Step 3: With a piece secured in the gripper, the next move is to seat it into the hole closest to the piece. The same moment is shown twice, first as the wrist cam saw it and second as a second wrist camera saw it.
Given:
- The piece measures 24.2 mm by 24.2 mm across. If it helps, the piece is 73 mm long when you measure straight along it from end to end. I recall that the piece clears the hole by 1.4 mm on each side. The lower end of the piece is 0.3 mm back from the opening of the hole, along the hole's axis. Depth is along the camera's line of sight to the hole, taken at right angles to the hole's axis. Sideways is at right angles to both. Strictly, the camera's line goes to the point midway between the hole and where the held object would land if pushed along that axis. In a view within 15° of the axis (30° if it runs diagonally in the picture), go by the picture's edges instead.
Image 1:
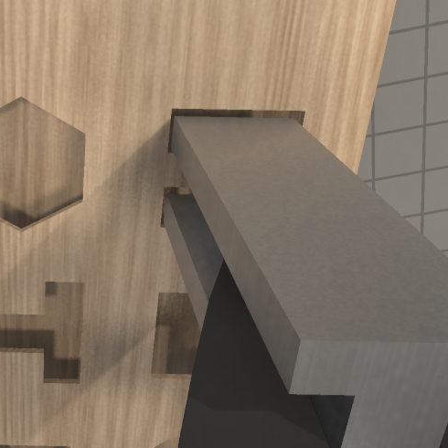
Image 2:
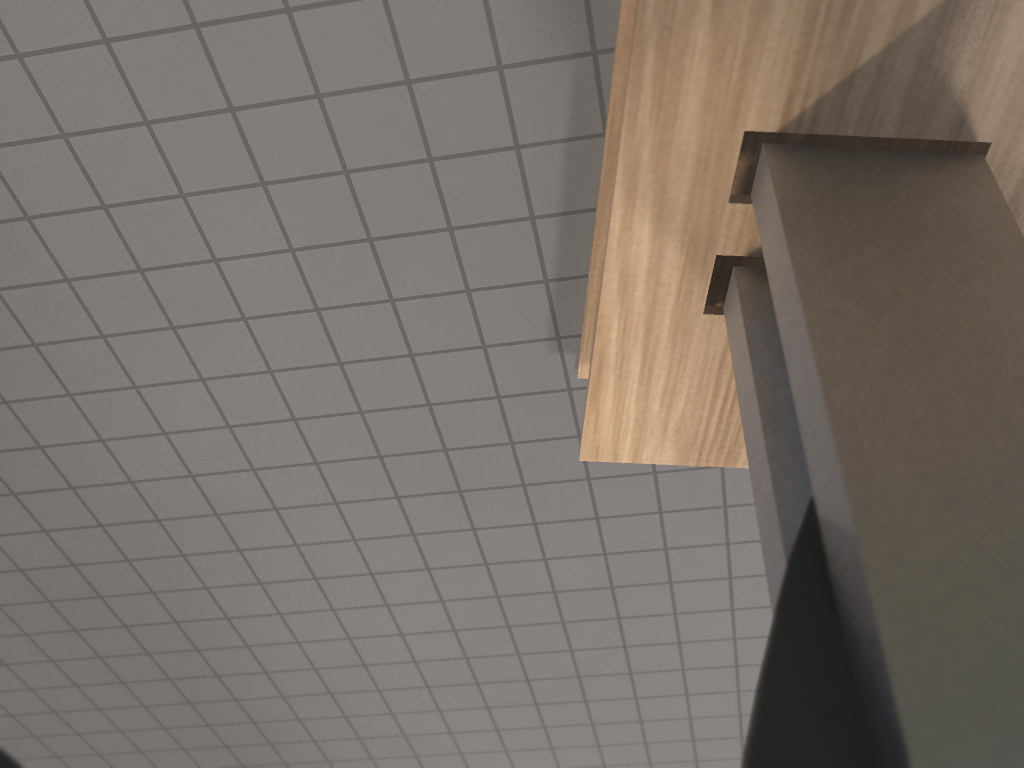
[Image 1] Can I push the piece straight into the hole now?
Yes. It's lined up and straight, so slide it straight in.
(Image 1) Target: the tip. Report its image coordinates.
(226, 172)
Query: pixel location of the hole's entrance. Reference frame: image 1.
(229, 171)
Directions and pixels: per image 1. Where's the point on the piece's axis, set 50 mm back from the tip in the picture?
(314, 310)
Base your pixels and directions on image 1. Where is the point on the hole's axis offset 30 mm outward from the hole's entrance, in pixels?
(274, 238)
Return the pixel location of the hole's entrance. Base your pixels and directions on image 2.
(836, 234)
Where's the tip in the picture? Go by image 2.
(844, 236)
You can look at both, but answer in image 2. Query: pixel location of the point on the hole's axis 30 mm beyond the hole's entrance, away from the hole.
(892, 426)
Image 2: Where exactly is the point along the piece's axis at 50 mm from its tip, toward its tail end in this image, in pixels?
(954, 602)
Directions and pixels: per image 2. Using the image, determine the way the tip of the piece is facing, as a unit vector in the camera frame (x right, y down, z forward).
[0.03, -0.72, 0.70]
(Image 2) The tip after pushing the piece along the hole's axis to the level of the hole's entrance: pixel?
(843, 234)
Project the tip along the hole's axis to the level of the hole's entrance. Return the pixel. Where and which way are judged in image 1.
(225, 171)
